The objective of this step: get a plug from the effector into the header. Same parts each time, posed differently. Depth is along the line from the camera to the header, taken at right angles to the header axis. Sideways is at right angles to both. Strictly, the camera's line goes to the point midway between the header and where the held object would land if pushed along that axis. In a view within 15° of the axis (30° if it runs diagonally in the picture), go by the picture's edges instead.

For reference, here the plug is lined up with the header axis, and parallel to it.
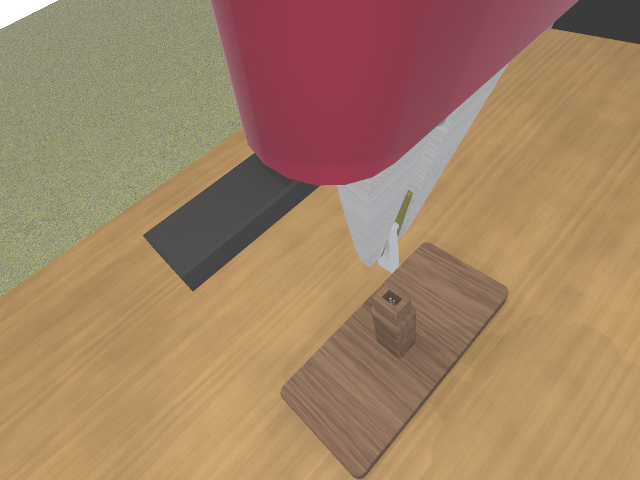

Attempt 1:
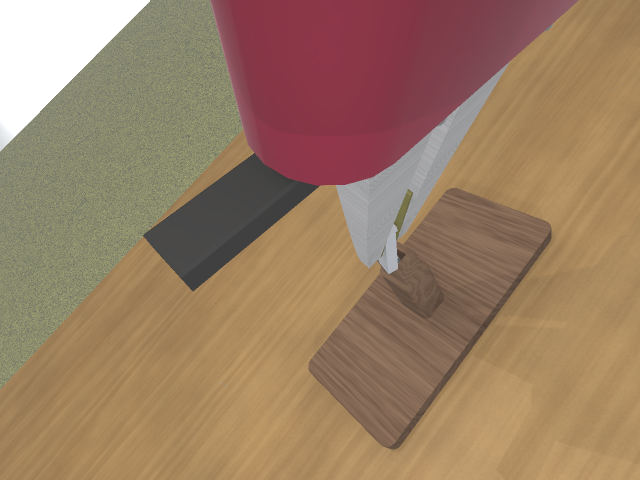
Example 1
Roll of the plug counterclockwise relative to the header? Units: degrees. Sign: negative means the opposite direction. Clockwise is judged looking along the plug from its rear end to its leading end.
-16
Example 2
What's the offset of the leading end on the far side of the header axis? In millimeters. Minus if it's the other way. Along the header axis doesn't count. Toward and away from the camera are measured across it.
-4
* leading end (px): [388, 265]
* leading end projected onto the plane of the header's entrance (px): [389, 266]
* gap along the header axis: 1 mm

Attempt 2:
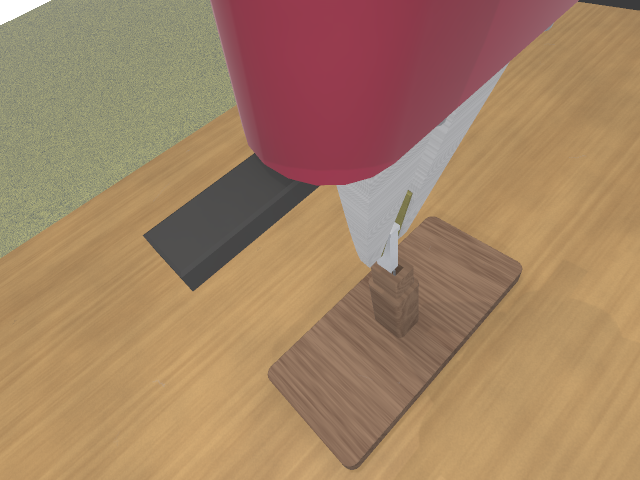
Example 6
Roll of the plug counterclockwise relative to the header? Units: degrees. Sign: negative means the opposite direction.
+1
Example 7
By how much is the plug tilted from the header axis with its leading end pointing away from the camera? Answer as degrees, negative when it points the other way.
+2
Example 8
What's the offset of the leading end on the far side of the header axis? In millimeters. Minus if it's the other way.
+1
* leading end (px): [387, 265]
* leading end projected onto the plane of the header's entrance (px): [387, 265]
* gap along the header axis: 0 mm

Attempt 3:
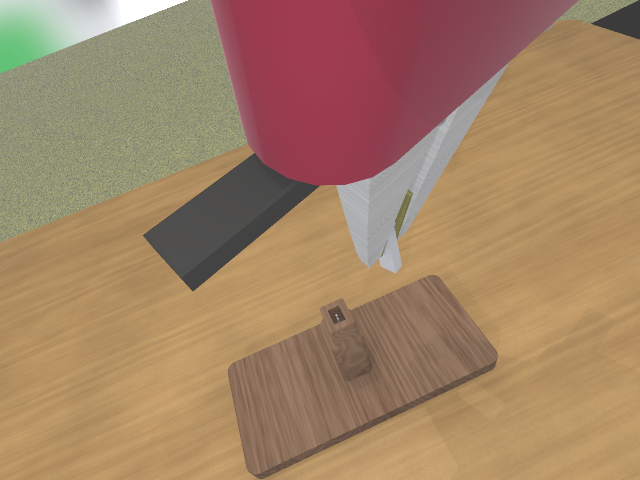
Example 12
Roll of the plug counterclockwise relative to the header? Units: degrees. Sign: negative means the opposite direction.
+29
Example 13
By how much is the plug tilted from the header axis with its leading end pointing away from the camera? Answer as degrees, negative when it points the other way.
0
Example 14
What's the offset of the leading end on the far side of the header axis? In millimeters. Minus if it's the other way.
+6
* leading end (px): [391, 266]
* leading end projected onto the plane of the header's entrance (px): [394, 289]
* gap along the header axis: 16 mm

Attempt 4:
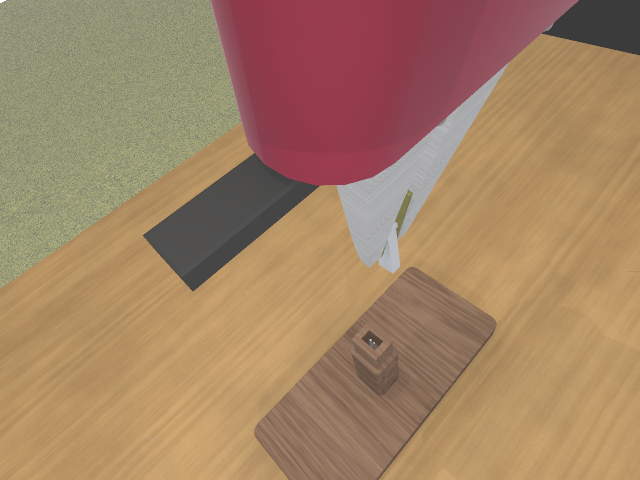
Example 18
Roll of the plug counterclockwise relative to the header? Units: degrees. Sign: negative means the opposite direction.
0
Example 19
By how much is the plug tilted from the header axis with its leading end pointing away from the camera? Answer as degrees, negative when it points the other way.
-3
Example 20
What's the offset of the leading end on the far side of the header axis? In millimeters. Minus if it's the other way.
+21
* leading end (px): [389, 266]
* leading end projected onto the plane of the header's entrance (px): [391, 295]
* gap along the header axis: 24 mm

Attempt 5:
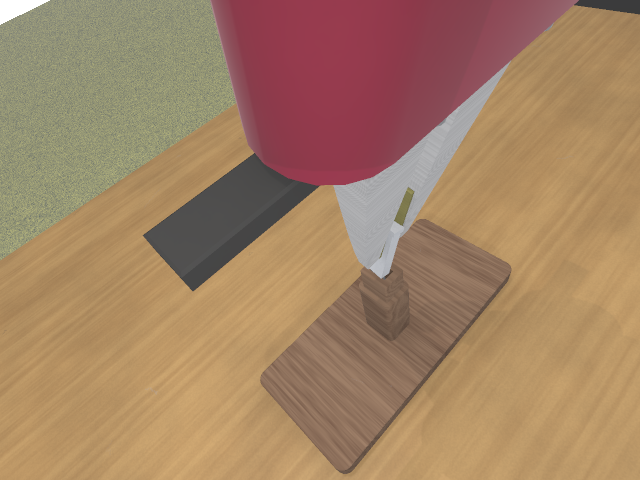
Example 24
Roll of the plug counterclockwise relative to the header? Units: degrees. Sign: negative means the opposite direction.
-4
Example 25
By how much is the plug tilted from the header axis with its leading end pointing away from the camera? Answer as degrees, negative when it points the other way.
-4
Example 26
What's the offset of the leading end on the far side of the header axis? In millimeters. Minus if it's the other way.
-1
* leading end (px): [378, 270]
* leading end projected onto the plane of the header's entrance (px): [378, 273]
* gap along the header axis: 2 mm

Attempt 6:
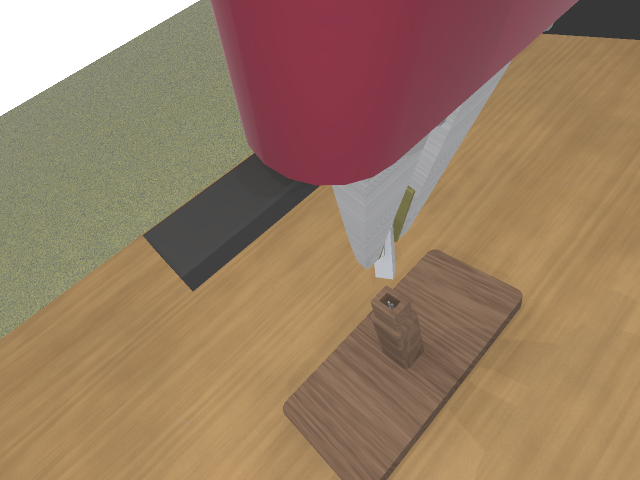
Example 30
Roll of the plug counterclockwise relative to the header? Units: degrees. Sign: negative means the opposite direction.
+28
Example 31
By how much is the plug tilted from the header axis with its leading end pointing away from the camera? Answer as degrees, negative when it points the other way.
-11
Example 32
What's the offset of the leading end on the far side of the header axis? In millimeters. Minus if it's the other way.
-1
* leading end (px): [385, 275]
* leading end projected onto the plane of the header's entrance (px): [392, 303]
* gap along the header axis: 20 mm

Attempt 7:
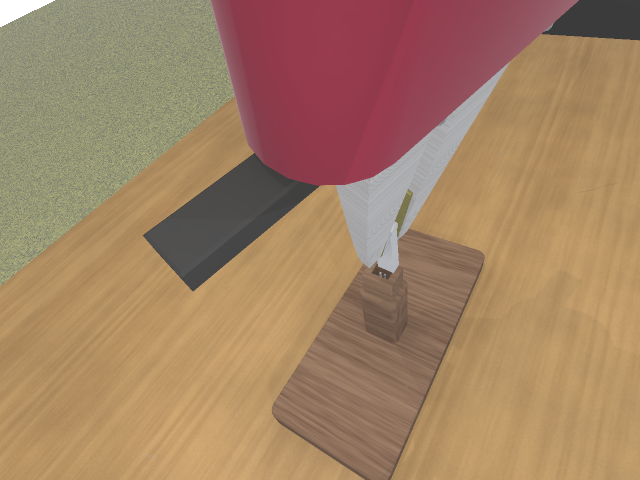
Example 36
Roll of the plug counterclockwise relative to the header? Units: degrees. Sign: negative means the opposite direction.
-4
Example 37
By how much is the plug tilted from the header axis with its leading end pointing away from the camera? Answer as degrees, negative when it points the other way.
+3
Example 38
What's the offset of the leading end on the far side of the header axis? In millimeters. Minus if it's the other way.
-1
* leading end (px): [388, 265]
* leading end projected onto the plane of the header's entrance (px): [388, 272]
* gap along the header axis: 5 mm
